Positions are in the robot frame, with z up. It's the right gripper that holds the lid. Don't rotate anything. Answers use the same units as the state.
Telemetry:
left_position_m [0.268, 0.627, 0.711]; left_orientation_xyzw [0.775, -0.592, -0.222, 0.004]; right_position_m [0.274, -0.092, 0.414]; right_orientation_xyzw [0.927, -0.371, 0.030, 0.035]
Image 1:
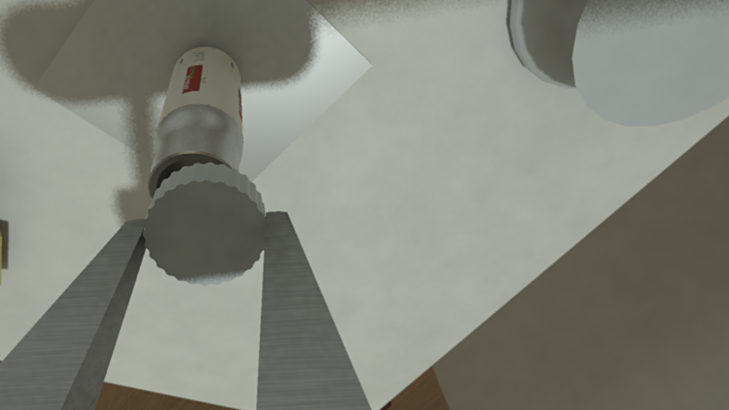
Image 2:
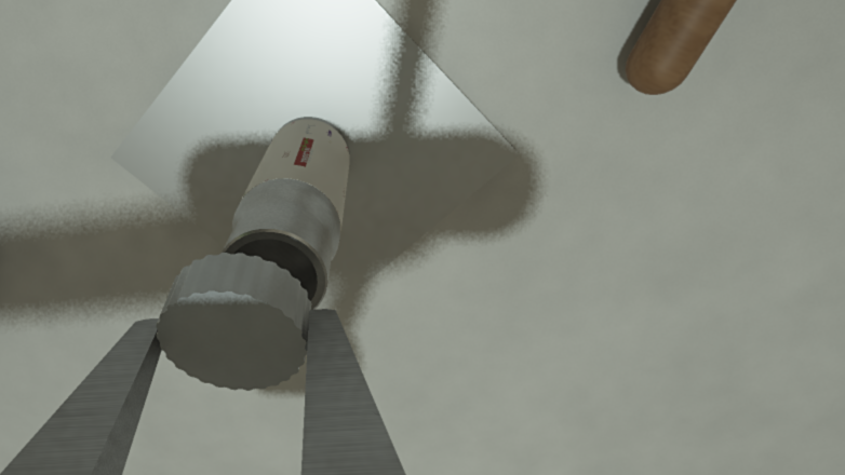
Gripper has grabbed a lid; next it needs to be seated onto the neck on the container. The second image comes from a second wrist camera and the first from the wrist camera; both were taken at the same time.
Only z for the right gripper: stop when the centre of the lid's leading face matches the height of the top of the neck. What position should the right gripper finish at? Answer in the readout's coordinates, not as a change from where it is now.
[0.274, -0.092, 0.400]
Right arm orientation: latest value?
[0.927, -0.371, 0.030, 0.035]
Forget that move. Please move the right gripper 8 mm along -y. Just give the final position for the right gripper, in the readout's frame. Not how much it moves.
[0.274, -0.100, 0.414]
